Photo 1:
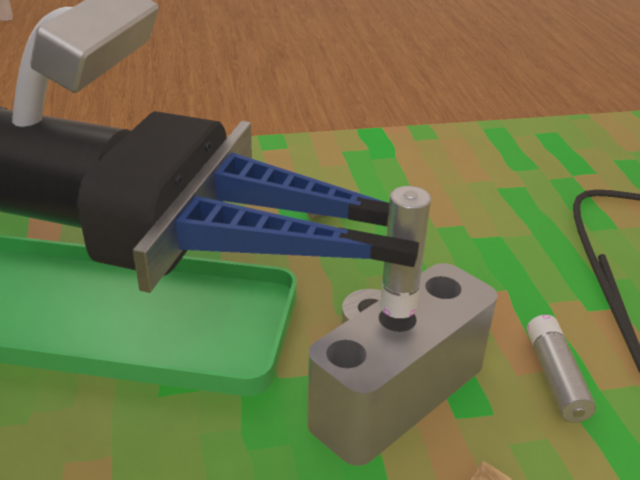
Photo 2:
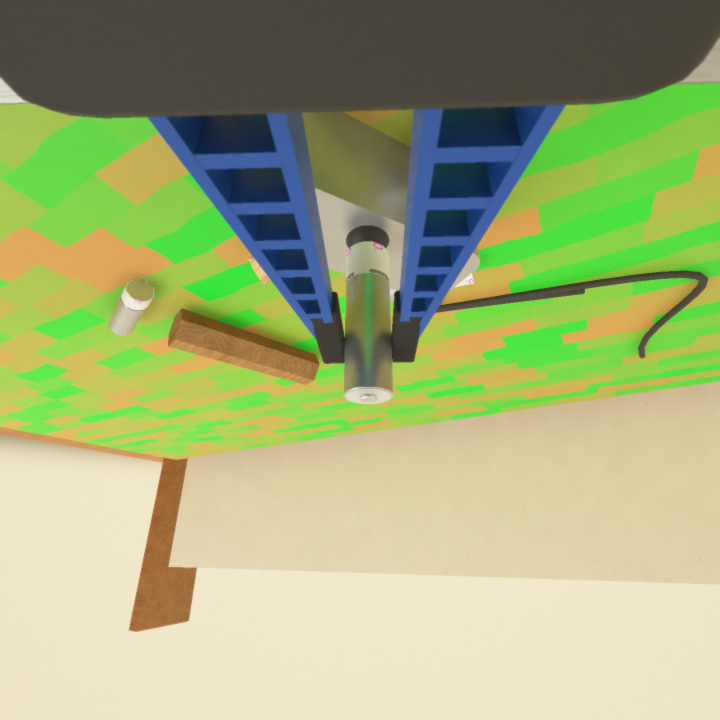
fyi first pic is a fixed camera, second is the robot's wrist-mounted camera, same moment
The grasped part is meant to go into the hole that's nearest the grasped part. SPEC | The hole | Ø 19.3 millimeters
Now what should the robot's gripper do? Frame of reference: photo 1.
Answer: It's lined up and straight, so push it straight in.
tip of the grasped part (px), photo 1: (398, 306)
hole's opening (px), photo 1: (397, 318)
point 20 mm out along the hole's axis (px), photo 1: (401, 288)
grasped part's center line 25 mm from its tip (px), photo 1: (402, 266)
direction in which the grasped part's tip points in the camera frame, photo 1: [-0.02, 0.81, 0.59]
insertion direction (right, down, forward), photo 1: [-0.02, 0.81, 0.59]
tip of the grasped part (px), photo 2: (367, 255)
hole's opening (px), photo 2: (367, 241)
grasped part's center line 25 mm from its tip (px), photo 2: (367, 304)
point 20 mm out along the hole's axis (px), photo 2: (367, 278)
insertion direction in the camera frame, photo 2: [-0.01, -0.91, 0.41]
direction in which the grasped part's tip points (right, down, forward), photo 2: [-0.01, -0.91, 0.41]
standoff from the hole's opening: 0.0081 m
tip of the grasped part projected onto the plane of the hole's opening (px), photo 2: (367, 240)
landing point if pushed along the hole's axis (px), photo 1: (396, 318)
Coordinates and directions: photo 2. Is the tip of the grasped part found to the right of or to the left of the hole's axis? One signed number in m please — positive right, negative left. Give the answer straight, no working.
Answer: -0.0001
